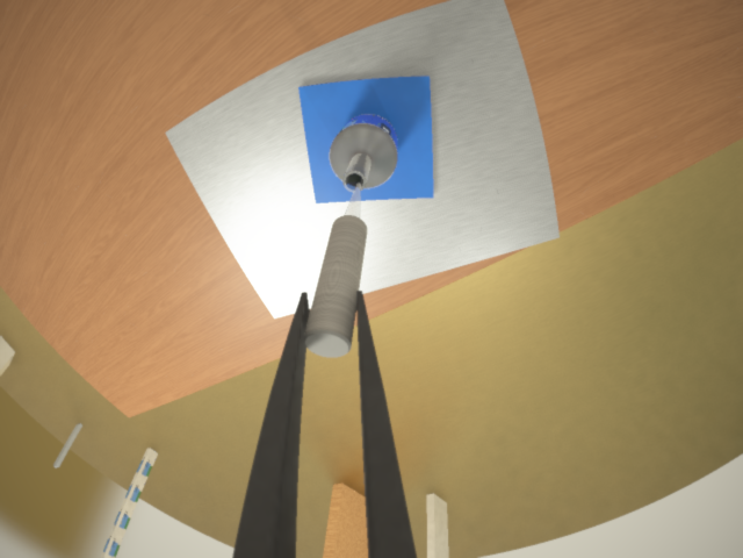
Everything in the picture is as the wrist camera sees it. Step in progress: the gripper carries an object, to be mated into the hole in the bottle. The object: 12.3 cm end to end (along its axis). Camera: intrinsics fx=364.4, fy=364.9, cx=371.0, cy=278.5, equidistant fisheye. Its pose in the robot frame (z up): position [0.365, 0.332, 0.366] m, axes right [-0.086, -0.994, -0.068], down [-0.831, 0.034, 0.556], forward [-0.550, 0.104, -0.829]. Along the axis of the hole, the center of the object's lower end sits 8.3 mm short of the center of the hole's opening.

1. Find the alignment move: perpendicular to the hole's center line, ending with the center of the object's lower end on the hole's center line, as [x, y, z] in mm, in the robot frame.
[-0.8, 4.0, 0.0]
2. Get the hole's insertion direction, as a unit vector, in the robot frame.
[0.00, 0.00, -1.00]
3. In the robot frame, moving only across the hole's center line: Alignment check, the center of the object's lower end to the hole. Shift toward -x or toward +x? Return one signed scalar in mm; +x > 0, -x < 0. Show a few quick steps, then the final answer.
Move to the right ≈ -3.4 mm, along [-0.39, -0.92, 0.00]
Move away from the viewer ≈ 2.3 mm, along [-0.92, 0.39, 0.00]
x: -3.4 × -0.39 + 2.3 × -0.92 = -0.8 mm
Answer: -0.8
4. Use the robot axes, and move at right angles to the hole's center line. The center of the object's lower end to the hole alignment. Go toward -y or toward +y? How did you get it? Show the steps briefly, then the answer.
Move to the right ≈ -3.4 mm, along [-0.39, -0.92, 0.00]
Move away from the viewer ≈ 2.3 mm, along [-0.92, 0.39, 0.00]
y: -3.4 × -0.92 + 2.3 × 0.39 = 4.0 mm
Answer: +y
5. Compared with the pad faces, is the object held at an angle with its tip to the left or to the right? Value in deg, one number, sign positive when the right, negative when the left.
8
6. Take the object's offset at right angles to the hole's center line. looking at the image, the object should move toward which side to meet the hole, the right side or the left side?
the left side
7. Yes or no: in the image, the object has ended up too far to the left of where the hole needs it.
No
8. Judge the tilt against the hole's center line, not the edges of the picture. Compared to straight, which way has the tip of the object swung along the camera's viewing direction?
Toward the camera
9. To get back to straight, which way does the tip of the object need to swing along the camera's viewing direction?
Away from the camera
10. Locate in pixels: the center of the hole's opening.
(354,181)
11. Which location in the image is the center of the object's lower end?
(359,184)
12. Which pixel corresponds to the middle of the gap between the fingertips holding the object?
(332,300)
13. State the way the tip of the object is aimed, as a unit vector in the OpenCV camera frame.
[0.08, -0.72, 0.69]
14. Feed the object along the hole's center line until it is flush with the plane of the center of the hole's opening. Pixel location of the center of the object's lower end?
(360,180)
